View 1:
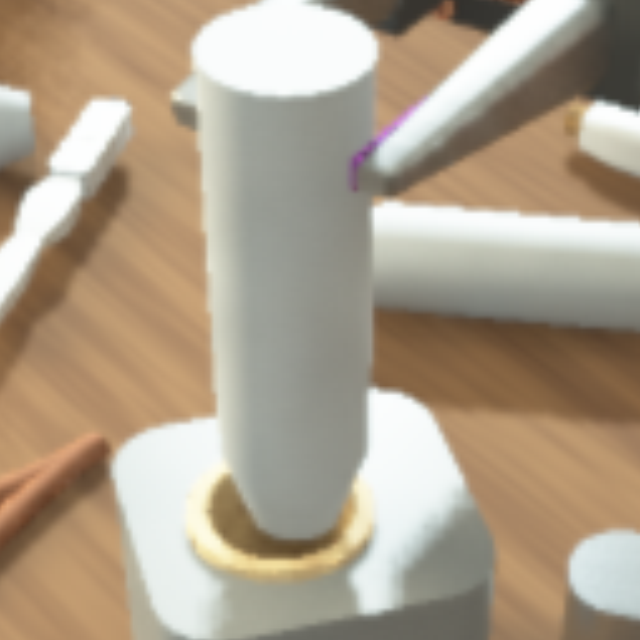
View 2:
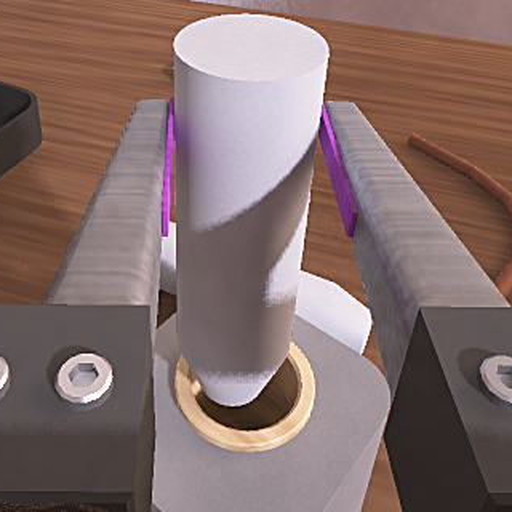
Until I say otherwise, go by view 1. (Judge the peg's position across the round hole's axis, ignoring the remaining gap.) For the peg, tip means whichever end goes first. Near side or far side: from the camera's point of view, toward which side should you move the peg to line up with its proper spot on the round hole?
Far side
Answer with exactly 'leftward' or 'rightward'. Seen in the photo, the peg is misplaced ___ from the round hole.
rightward
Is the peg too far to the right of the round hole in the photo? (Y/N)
Y
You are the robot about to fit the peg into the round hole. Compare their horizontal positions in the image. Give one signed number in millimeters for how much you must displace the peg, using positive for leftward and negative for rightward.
+2 mm
